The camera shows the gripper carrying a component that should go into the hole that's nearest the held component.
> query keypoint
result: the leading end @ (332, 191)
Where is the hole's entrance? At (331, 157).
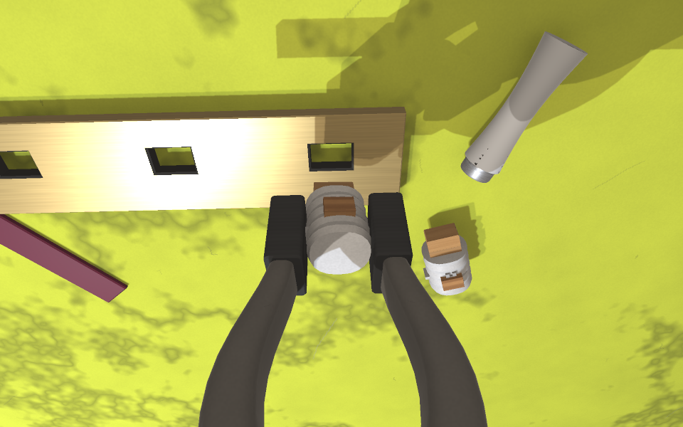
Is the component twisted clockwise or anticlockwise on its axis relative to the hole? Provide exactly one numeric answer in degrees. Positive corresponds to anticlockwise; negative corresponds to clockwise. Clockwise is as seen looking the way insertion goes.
-4
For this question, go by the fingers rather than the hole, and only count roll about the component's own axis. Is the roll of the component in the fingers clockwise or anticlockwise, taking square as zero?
Clockwise
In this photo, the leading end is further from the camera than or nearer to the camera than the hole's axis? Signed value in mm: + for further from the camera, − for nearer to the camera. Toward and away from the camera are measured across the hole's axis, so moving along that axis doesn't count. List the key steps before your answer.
Leading end at (332, 191), hole at (331, 157)
Gap along the axis ≈ 14.8 mm
Pushed straight in, it lands at (332, 169)
Its miss has a component of 11.8 px further from the camera
Scale that way ≈ 2.29 px/mm
Offset = 11.8 / 2.29 = 5.2 mm
So: 5.2
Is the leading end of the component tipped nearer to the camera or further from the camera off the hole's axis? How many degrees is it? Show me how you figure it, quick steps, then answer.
If it were straight, the component would be seen about 35° from end-on
It's seen about 36° from end-on
Its tail end leans 36 - 35 = 1° further from the camera, so its leading end points nearer to the camera
So: 1 deg nearer
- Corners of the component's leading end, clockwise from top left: (314, 182), (351, 181), (350, 200), (314, 200)
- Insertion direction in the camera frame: [-0.01, -0.61, 0.79]
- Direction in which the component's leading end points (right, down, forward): [-0.08, -0.62, 0.78]
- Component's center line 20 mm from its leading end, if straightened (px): (333, 227)
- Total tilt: 4 deg
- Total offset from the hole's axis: 5.2 mm
